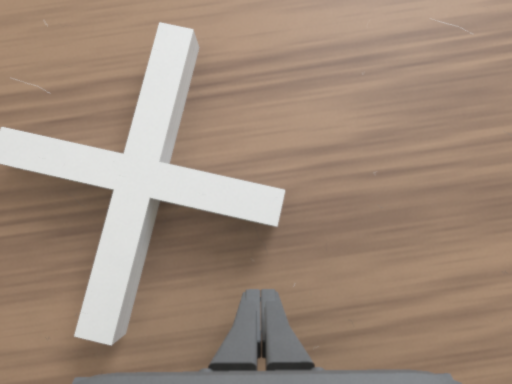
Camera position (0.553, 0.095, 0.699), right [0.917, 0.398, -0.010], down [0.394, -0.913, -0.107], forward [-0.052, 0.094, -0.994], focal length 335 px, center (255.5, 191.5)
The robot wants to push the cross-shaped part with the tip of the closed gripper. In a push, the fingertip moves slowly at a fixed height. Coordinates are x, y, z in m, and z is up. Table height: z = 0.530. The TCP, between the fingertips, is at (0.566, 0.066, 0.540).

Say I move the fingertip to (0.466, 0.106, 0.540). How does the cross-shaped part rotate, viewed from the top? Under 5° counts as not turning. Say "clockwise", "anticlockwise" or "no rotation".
no rotation
